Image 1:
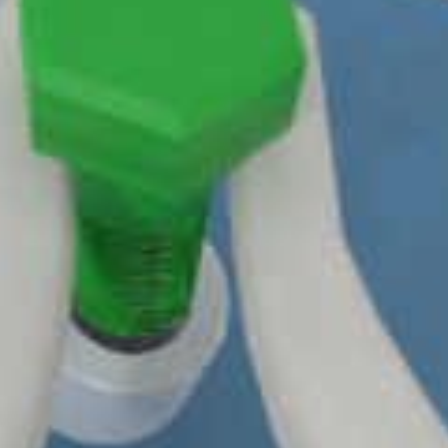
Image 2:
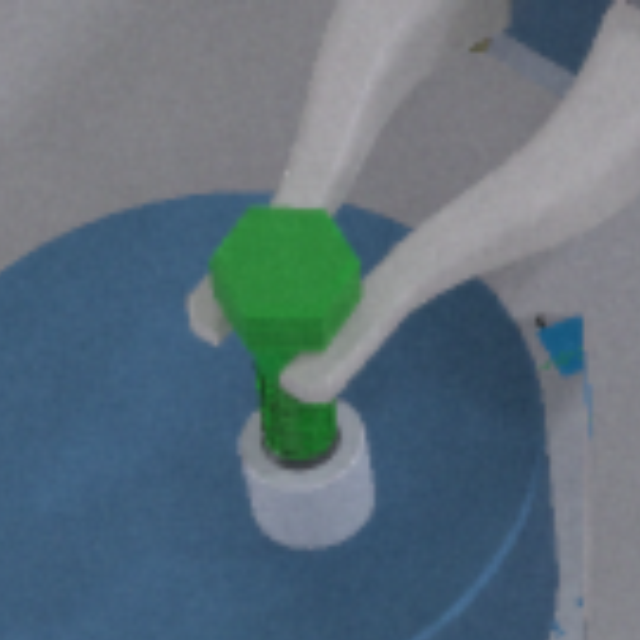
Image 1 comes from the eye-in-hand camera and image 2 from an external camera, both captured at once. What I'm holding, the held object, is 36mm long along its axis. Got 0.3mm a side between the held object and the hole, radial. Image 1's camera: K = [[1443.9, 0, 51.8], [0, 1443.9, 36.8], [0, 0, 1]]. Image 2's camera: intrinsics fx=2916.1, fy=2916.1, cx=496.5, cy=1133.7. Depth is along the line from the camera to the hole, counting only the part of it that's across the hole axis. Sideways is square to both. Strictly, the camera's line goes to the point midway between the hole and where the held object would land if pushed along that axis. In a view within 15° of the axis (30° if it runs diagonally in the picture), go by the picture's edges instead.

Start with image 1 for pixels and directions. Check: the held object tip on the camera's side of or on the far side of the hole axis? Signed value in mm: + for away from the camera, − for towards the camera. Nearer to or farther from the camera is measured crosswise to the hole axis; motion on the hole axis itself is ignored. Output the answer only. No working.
0.0
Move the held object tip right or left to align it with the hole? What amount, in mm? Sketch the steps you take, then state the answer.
Tip at x=131, y=279, hole at x=126, y=290
Gap along the axis ≈ 1.9 mm
Pushed straight in, it lands at x=126, y=289
Its miss has a component of 0.1 px left
Scale that way ≈ 12.9 px/mm
Offset = 0.1 / 12.9 = 0.0 mm
Final answer: 0.0 mm
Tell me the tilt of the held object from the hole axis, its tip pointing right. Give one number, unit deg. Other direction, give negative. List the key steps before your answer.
Tip at x=131, y=279
30 mm back along its center line: x=153, y=55
If it were straight, that would be at x=222, y=73
The difference has a component of 70.0 px left
At about 16.73 px/mm, that's 70.0 / 16.73 = 4.2 mm
Its top leans asin(4.2 / 30) = 8° that way, so its tip points right
Final answer: 8
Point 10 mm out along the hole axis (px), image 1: x=151, y=233
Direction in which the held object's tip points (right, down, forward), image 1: [0.00, 0.59, 0.81]
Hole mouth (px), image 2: x=301, y=439
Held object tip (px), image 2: x=299, y=429
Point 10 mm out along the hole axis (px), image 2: x=290, y=387
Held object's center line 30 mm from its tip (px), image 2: x=286, y=286
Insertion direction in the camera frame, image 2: [0.08, 0.45, 0.89]
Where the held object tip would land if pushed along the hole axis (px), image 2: x=301, y=439
